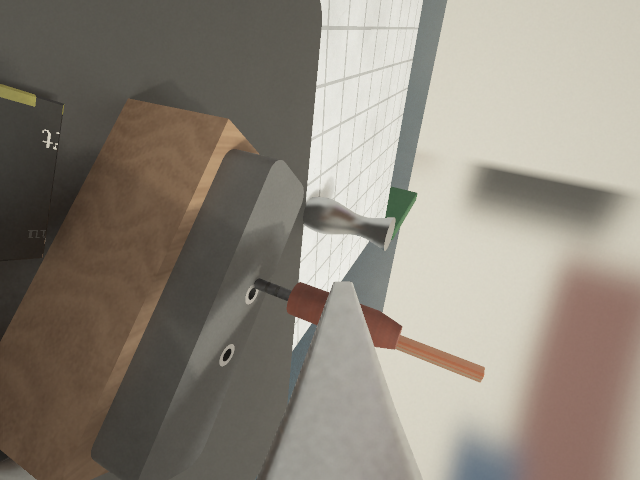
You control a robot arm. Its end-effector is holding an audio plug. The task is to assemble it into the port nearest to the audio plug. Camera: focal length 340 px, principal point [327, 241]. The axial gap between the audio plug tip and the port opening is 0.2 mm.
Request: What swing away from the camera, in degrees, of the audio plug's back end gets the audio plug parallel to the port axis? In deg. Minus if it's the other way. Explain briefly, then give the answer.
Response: If it were straight, the audio plug would be seen about 62° from end-on
It's seen about 62° from end-on
Its back end leans 62 - 62 = 0°
Final answer: 0

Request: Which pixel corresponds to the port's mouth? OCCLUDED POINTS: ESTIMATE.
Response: [251, 293]

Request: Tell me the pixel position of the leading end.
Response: [256, 282]

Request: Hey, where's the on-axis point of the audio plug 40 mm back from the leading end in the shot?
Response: [378, 330]

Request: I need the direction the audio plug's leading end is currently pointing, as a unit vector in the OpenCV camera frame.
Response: [-0.90, -0.28, 0.33]

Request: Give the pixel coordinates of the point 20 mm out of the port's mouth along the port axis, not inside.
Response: [308, 316]

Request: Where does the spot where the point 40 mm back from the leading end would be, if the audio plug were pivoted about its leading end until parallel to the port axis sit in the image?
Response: [378, 330]
